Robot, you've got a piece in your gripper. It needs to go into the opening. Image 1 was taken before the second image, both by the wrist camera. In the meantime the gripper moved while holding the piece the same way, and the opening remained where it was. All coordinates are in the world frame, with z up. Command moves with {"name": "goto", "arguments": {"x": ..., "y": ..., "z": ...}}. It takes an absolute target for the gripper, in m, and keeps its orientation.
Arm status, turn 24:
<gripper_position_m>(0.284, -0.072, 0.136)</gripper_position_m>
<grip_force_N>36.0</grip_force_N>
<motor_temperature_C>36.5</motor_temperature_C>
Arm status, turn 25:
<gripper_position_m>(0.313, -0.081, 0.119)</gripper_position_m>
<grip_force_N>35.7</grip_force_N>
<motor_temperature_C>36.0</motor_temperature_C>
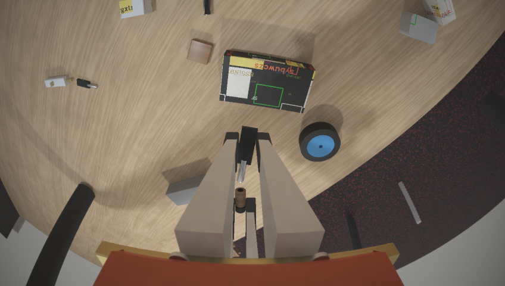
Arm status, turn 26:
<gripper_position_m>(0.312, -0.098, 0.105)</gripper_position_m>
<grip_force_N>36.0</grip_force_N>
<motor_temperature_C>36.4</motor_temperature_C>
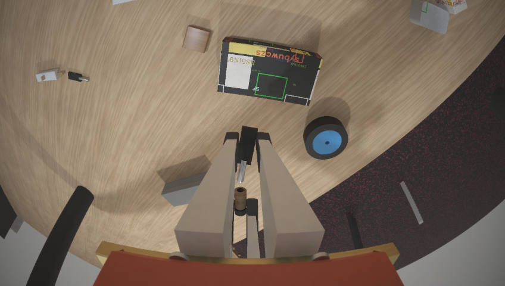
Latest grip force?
36.0 N
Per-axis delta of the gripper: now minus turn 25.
(-0.001, -0.017, -0.014)
